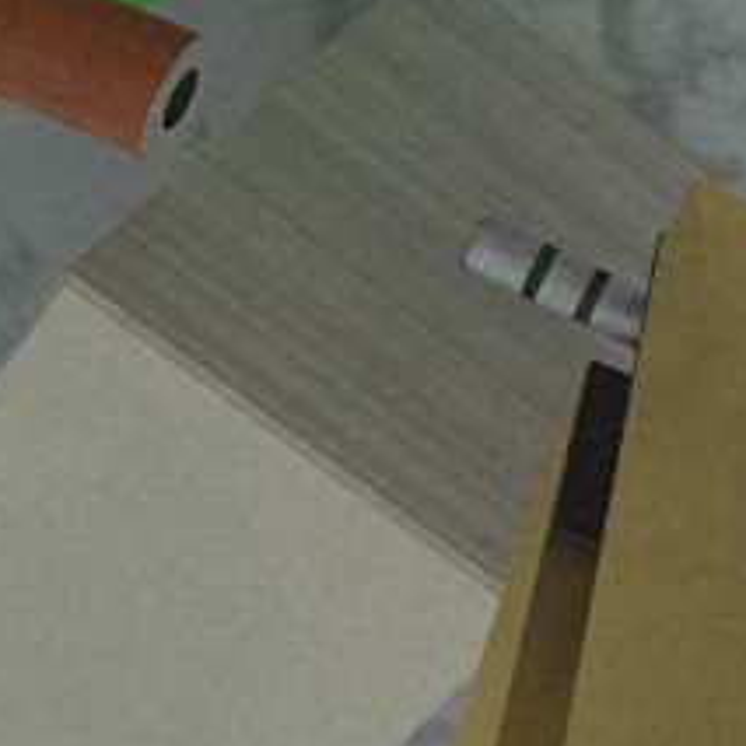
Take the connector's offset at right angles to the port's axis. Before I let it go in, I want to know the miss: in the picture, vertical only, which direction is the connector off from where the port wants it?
Down
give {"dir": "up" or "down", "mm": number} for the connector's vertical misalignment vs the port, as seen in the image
{"dir": "down", "mm": 1.0}
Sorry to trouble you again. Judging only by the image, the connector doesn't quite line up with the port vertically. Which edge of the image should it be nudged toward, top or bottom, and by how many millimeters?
Top, 1.0 mm
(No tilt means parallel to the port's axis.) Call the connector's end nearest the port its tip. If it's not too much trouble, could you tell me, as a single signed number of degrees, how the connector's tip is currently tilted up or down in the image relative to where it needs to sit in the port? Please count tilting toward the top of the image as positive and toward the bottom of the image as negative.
+3°
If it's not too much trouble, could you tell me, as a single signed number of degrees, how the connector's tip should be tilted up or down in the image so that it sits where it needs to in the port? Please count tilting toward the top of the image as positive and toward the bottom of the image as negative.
-3°
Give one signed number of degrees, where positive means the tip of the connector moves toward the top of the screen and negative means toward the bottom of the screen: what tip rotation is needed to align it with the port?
-3
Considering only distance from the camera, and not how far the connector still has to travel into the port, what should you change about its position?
Move it farther from the camera
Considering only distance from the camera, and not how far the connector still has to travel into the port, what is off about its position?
It is too close to the camera
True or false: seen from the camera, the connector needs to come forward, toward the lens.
False
